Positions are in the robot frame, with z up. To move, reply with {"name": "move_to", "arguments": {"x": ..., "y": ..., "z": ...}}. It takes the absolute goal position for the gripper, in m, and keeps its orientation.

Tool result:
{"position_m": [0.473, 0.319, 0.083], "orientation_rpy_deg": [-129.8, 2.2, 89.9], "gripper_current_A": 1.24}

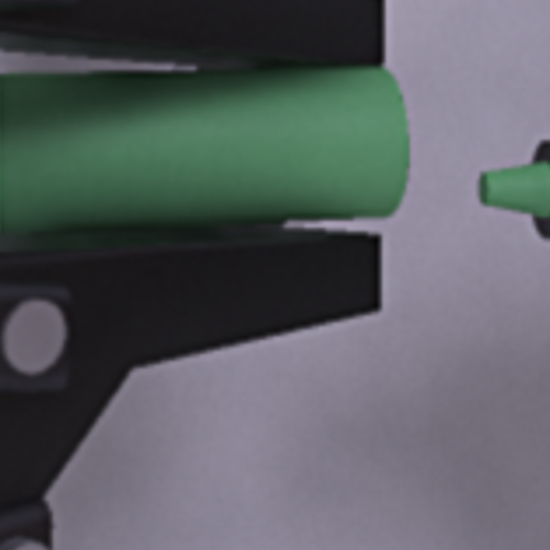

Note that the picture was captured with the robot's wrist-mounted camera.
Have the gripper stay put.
{"name": "move_to", "arguments": {"x": 0.473, "y": 0.319, "z": 0.083}}
